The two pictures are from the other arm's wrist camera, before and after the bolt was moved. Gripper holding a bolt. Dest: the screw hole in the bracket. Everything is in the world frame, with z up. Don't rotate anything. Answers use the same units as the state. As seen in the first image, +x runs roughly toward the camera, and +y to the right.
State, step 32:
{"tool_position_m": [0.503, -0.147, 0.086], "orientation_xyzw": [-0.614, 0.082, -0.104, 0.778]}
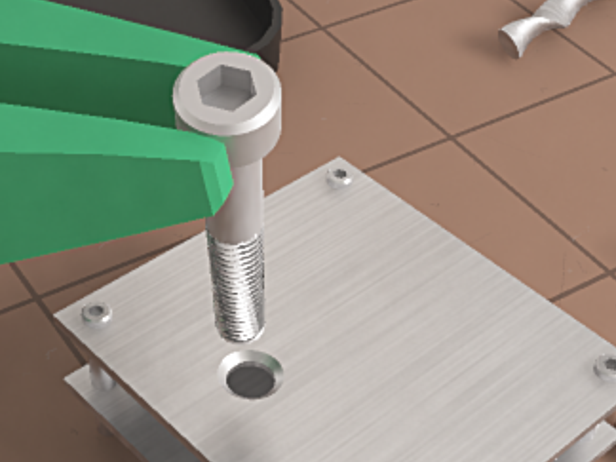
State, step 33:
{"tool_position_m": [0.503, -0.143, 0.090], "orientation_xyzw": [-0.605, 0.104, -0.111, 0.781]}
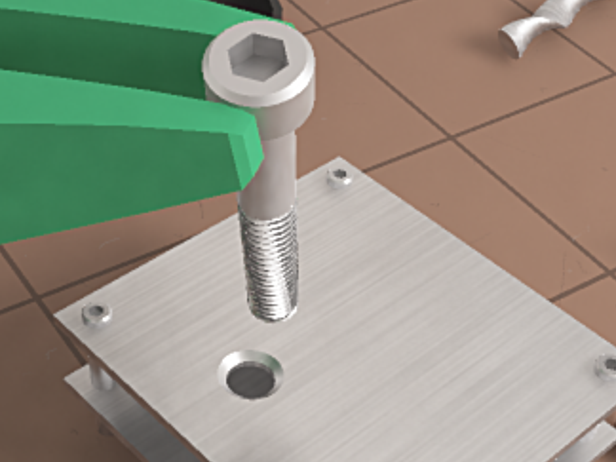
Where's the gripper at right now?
[0.503, -0.143, 0.090]
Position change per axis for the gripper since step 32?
[0.000, 0.004, 0.004]
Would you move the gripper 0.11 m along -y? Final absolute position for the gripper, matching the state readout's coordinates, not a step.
[0.503, -0.253, 0.090]
